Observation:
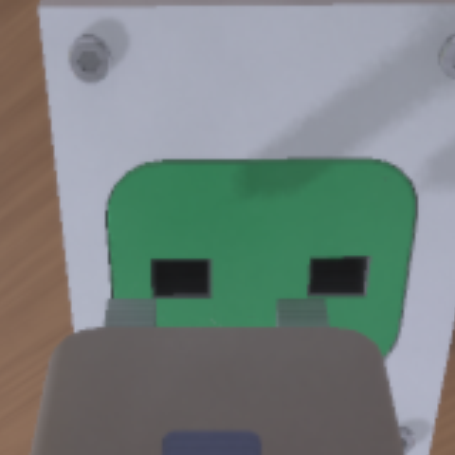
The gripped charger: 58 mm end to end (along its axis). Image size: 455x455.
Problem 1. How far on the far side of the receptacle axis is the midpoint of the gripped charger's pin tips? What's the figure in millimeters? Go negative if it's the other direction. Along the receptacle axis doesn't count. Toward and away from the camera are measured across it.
-1.7

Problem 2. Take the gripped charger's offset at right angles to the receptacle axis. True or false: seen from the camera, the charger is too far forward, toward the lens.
True

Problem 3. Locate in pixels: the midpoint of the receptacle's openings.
(260, 278)

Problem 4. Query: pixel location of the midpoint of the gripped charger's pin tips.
(216, 309)

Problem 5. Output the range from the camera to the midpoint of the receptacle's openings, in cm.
14.7 cm

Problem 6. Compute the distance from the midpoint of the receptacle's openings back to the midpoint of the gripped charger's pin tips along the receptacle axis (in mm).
10.2 mm

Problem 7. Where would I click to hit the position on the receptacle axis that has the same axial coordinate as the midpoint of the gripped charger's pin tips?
(264, 316)

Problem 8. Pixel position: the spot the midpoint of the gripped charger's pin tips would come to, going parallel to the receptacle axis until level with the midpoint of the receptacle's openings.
(214, 271)
